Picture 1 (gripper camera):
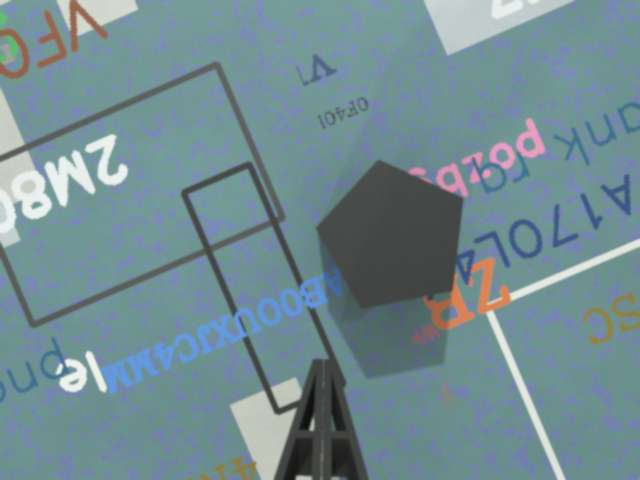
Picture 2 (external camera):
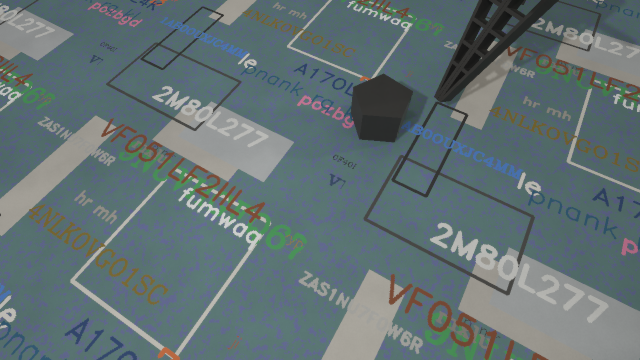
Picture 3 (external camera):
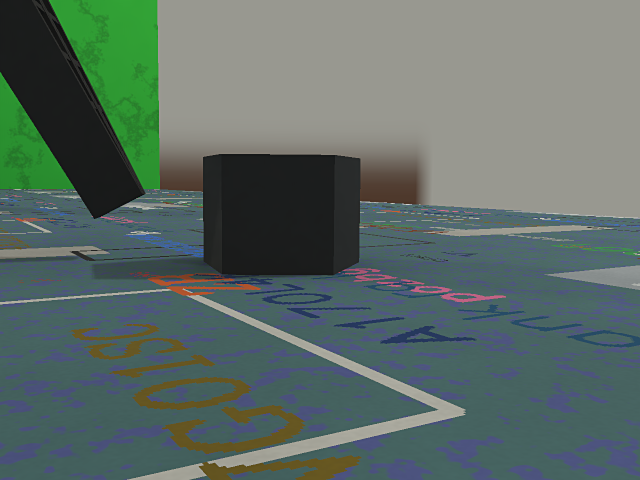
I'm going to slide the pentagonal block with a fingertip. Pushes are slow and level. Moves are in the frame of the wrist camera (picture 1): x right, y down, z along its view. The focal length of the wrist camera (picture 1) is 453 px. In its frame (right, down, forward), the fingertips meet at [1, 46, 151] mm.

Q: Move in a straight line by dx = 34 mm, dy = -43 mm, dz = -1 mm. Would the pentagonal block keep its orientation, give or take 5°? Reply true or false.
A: false
